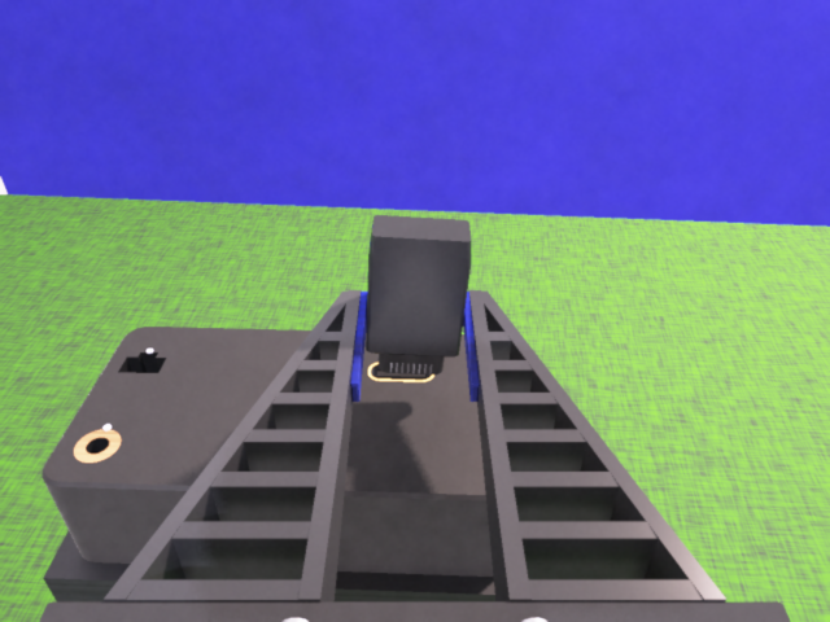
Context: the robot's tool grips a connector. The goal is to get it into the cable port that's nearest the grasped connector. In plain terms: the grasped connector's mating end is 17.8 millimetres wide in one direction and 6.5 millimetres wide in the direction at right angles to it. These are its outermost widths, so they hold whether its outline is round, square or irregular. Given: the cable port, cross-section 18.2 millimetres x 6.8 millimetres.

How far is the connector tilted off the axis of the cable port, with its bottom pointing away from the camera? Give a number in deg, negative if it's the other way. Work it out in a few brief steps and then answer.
Bottom at x=410, y=366
30 mm back along its center line: x=417, y=275
If it were straight, that would be at x=410, y=275
The difference has a component of 0.1 px towards the camera
At about 2.22 px/mm, that's 0.1 / 2.22 = 0.0 mm
Its back end leans asin(0.0 / 30) = 0° that way
Answer: 0
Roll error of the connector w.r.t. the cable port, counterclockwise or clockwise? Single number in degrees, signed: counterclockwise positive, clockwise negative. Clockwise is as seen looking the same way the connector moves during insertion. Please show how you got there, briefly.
Across its bottom, its midline runs from x=378, y=365 to x=442, y=368
Matched to the cable port, that would run from x=378, y=364 to x=442, y=369
So it's rolled about 2° counterclockwise
Answer: 2
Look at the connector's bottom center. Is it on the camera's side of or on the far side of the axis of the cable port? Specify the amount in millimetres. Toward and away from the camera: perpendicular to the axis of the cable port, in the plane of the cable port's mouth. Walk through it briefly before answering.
Bottom at x=410, y=366, cable port at x=401, y=371
Gap along the axis ≈ 9.9 mm
Pushed straight in, it lands at x=410, y=393
Its miss has a component of 21.4 px towards the camera
Scale that way ≈ 2.35 px/mm
Offset = 21.4 / 2.35 = 9.1 mm
Answer: 9.1 mm to the camera's side
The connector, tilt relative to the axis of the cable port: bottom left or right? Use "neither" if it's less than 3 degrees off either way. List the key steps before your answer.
Bottom at x=410, y=366
30 mm back along its center line: x=417, y=275
If it were straight, that would be at x=410, y=275
The difference has a component of 7.8 px right
At about 4.03 px/mm, that's 7.8 / 4.03 = 1.9 mm
Its back end leans asin(1.9 / 30) = 4° that way, so its bottom points left
Answer: Left
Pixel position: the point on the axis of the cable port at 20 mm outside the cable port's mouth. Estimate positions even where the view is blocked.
x=400, y=317
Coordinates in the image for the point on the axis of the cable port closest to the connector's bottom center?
x=401, y=345
